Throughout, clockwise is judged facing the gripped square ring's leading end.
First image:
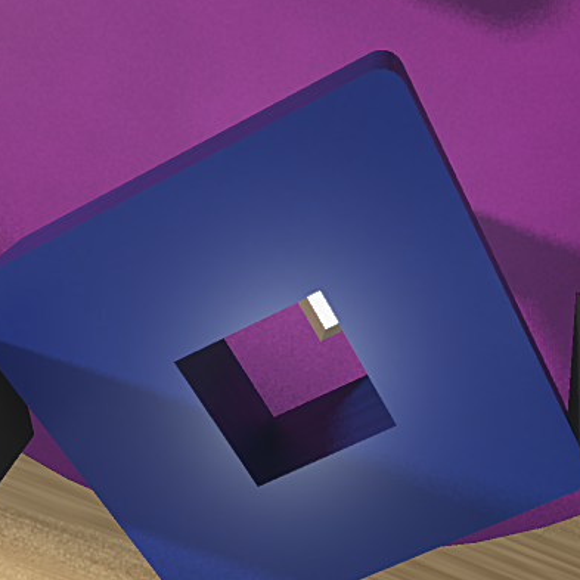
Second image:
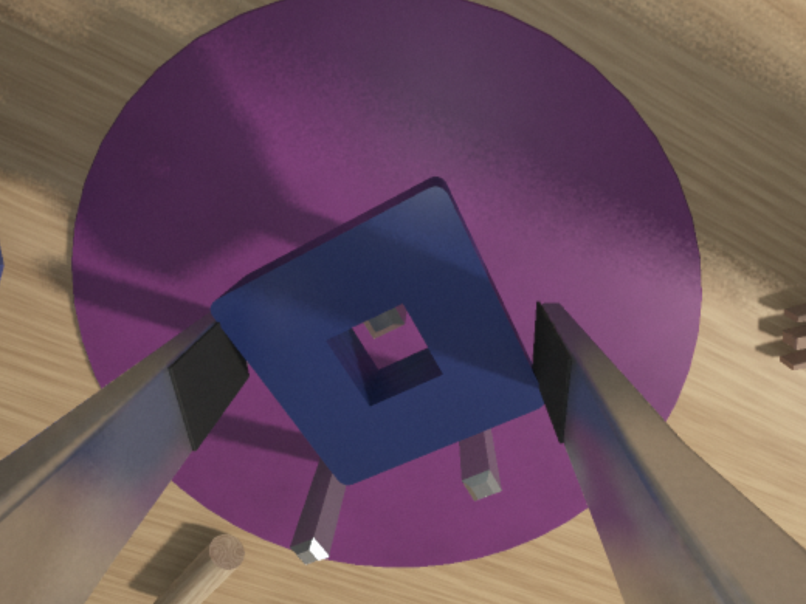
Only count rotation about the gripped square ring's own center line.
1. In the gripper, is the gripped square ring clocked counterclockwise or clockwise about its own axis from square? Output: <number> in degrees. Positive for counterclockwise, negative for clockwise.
-25.4
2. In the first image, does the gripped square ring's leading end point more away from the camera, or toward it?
Away
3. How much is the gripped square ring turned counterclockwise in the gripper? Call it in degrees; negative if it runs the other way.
-25.4
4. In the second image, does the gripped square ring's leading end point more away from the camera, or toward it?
Away
